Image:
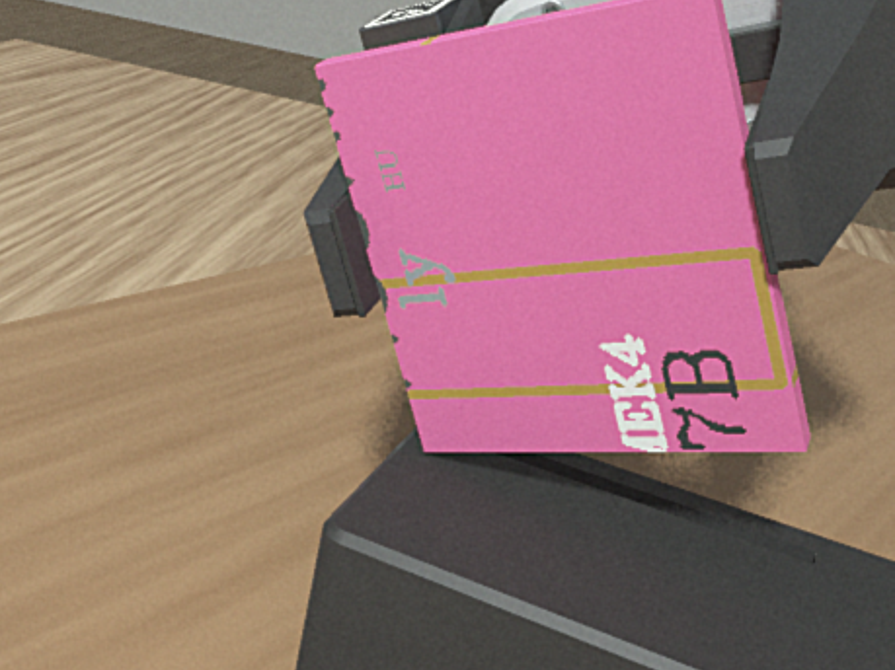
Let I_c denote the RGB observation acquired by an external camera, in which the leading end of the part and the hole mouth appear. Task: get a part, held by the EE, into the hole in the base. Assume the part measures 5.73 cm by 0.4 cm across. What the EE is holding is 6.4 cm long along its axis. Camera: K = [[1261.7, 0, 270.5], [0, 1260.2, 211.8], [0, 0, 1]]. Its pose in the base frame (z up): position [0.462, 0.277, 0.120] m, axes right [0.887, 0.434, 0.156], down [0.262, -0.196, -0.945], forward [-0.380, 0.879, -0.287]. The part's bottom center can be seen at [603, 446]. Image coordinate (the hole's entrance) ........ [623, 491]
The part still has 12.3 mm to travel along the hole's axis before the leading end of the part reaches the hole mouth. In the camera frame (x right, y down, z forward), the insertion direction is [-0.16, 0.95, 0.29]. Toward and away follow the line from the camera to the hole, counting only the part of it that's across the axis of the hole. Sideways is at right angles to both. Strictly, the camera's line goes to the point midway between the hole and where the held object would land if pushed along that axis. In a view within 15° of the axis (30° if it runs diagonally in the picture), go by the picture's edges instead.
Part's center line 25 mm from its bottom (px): [564, 291]
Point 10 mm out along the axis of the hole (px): [638, 434]
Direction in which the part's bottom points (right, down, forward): [0.28, 0.93, 0.24]
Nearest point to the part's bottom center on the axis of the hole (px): [642, 421]
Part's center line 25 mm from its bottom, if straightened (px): [643, 289]
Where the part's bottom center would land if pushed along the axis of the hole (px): [584, 518]

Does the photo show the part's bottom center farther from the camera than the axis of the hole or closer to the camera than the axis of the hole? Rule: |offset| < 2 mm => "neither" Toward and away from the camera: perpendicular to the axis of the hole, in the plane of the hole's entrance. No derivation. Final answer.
Closer

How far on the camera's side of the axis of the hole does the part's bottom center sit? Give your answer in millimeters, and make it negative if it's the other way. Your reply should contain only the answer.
13

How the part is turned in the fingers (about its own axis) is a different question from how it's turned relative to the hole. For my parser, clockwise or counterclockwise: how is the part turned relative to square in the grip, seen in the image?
clockwise

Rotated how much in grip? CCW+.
-5°

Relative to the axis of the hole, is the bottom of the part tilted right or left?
Right

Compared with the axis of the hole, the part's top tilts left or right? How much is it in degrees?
24° left

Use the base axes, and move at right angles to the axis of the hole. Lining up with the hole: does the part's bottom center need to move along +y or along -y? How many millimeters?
14 mm +y

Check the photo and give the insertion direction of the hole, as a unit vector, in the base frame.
[0.00, 0.00, -1.00]

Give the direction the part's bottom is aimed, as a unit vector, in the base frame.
[0.40, 0.15, -0.90]
